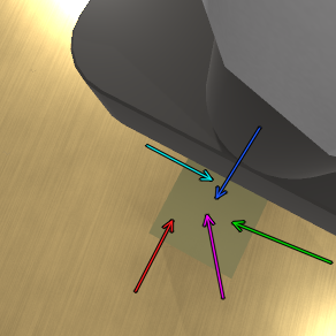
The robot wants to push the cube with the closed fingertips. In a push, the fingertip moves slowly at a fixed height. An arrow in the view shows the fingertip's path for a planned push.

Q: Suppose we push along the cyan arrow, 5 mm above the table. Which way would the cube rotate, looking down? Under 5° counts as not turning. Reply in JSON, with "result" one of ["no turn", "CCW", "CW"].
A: {"result": "CW"}
